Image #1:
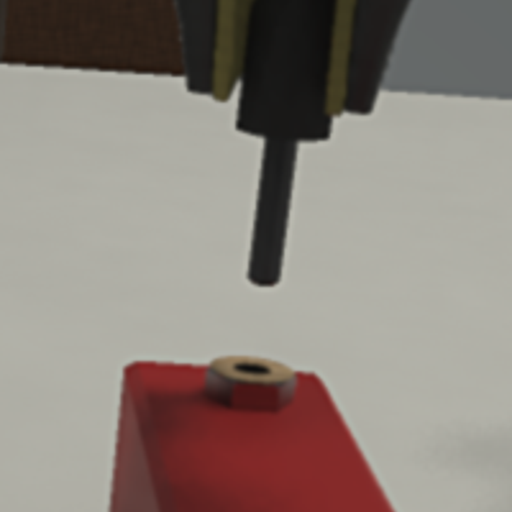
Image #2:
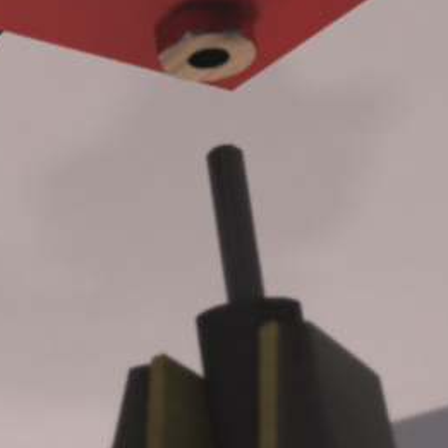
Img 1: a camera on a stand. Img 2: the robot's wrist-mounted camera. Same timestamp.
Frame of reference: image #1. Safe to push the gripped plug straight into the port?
Yes. It's lined up and straight, so guide it straight in.
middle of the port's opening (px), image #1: [251, 369]
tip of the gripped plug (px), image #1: [262, 283]
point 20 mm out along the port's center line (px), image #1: [273, 205]
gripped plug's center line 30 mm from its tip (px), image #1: [296, 25]
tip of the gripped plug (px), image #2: [223, 149]
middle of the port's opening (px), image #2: [208, 58]
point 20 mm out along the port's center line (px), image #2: [235, 233]
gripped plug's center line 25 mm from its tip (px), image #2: [258, 379]
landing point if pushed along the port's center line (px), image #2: [210, 58]
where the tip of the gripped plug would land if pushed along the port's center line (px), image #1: [251, 368]
